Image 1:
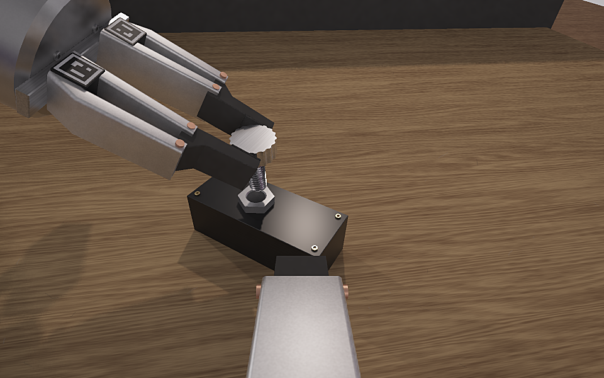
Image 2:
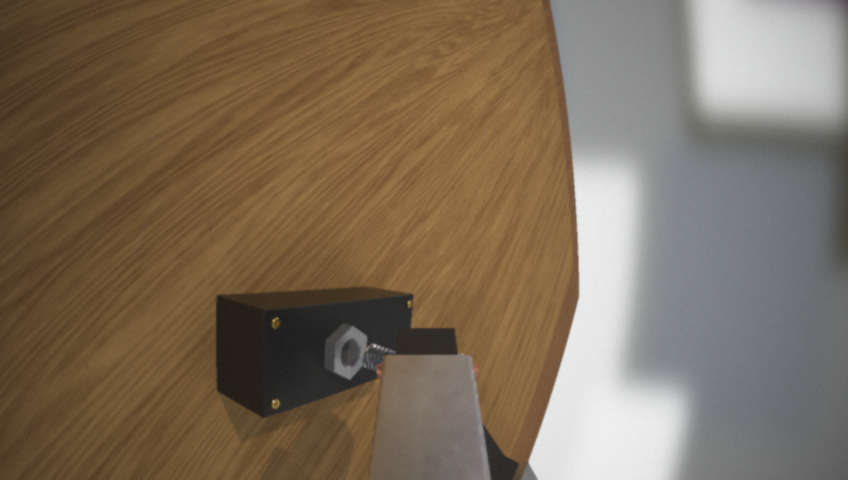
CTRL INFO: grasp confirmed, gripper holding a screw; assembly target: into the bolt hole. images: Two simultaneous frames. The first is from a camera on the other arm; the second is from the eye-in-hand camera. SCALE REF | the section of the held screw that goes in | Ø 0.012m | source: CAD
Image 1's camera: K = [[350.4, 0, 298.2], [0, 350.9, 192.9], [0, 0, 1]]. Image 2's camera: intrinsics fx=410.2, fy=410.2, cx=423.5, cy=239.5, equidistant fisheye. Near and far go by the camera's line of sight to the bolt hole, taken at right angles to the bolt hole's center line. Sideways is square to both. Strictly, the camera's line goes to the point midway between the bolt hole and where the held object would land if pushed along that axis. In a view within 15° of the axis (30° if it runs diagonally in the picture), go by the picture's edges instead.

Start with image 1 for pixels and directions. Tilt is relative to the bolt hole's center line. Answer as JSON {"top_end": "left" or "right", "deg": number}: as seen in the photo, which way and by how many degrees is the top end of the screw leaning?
{"top_end": "left", "deg": 2}
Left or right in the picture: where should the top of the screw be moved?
Right
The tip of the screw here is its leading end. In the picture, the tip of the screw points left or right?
right
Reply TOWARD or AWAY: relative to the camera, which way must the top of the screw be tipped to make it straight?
AWAY
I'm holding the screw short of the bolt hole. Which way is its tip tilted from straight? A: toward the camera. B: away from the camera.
B
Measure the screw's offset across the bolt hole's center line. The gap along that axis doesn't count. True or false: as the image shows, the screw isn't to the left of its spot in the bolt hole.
True
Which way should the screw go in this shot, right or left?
It should go left.
